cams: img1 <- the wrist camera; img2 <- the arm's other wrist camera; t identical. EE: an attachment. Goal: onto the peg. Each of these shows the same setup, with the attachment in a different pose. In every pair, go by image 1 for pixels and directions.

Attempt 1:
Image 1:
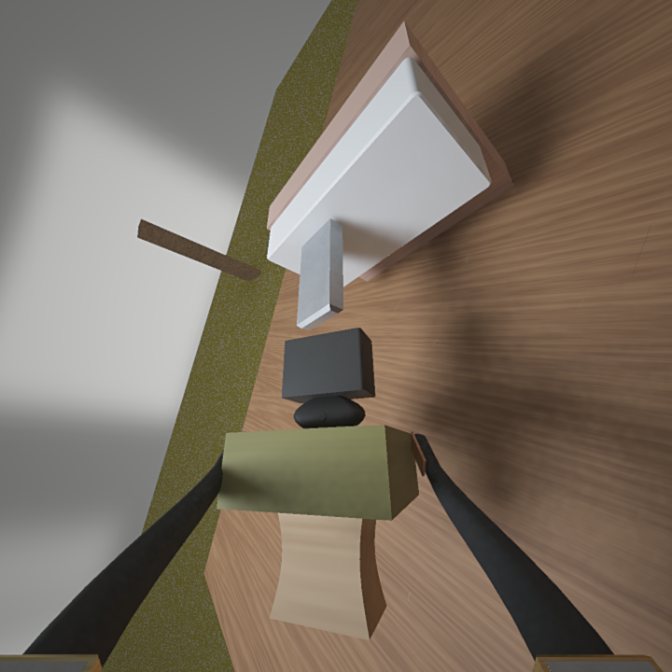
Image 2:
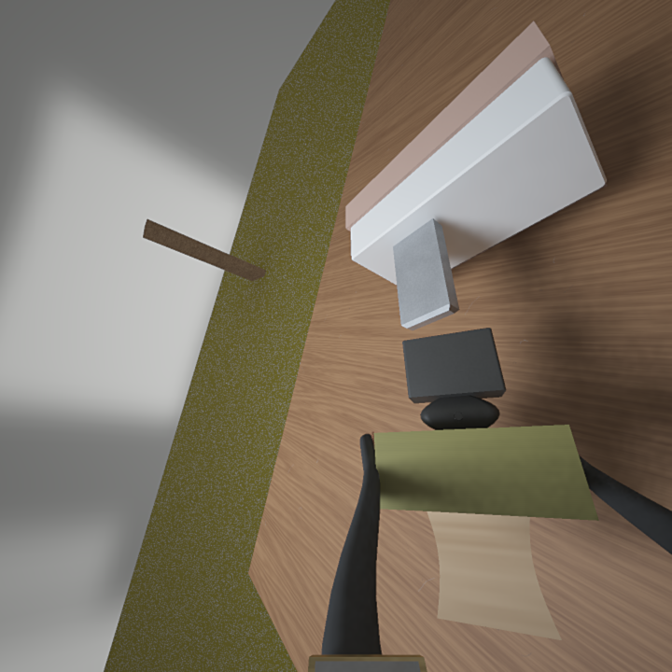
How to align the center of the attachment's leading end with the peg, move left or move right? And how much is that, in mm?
4.2 mm left

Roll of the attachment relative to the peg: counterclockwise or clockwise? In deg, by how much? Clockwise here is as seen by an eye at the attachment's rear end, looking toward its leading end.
28° clockwise
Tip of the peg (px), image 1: (318, 321)

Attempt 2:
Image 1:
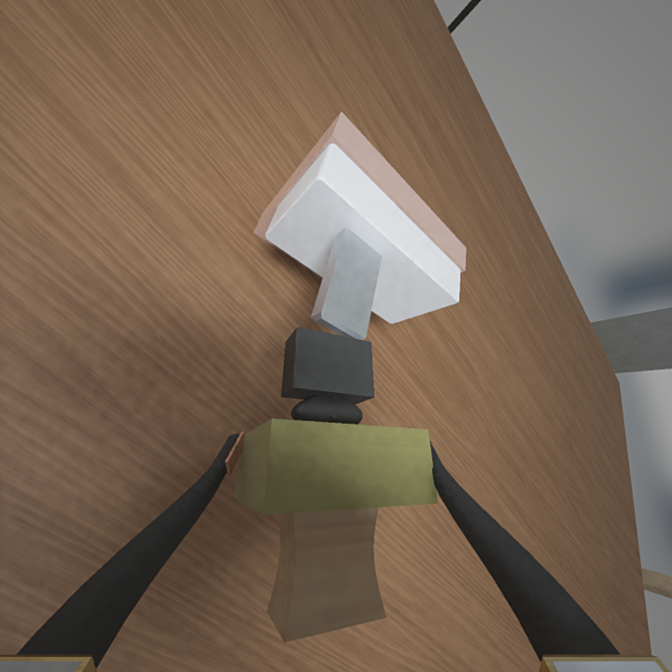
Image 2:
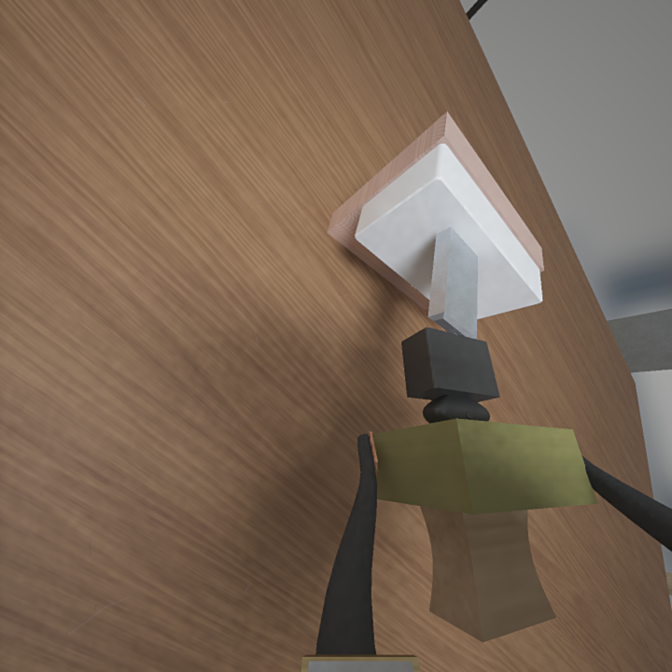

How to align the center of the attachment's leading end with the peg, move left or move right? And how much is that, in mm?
2.8 mm right

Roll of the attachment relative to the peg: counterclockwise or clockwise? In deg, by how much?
13° counterclockwise
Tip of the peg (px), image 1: (338, 331)
